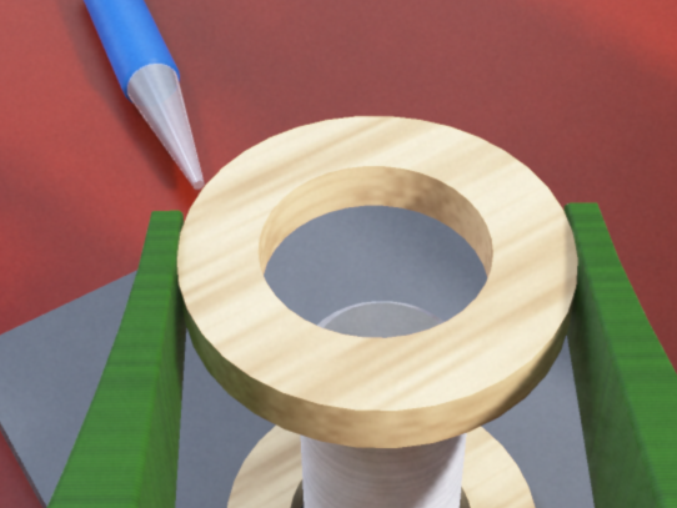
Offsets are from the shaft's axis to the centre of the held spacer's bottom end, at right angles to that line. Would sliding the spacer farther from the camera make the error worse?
No

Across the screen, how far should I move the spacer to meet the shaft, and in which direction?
1 mm to the right
